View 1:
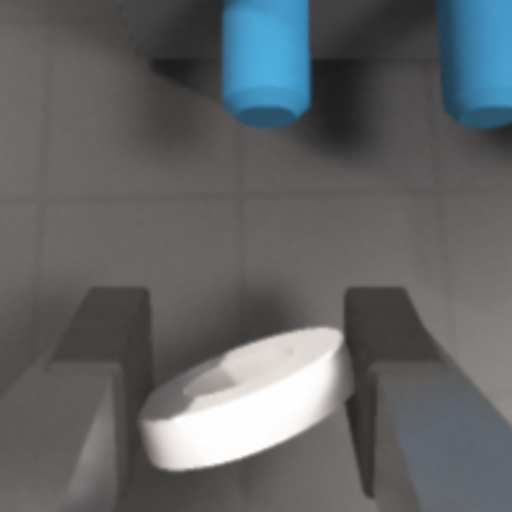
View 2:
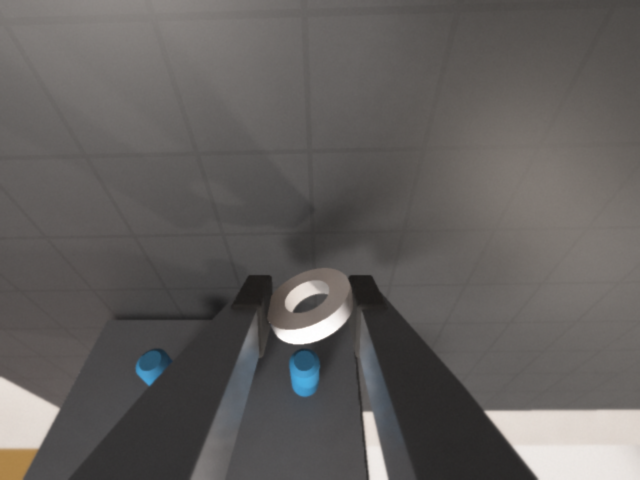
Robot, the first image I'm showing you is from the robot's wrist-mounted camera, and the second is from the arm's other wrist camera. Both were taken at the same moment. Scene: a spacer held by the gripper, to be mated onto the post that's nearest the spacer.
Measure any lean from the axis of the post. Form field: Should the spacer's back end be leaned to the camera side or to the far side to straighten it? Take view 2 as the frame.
The back end should be leaned 18° to the camera side.

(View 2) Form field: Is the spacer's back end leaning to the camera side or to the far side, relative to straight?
The back end leans 18° to the far side.

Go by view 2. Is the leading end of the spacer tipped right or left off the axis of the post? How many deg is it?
19 degrees right

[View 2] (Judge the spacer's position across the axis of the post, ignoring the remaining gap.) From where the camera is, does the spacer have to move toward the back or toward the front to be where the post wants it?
front

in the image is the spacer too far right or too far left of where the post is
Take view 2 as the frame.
too far right

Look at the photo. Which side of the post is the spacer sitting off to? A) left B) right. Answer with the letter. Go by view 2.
B
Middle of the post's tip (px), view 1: [266, 117]
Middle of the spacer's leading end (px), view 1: [238, 370]
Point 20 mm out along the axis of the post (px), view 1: [266, 255]
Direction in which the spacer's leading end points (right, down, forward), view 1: [-0.34, -0.94, -0.01]
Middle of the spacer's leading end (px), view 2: [313, 309]
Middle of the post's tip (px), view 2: [304, 360]
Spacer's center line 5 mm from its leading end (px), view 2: [307, 298]
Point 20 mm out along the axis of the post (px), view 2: [303, 337]
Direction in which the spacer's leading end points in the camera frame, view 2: [0.34, 0.83, 0.43]
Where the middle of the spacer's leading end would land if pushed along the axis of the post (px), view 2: [313, 354]
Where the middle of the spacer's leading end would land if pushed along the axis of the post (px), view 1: [240, 123]
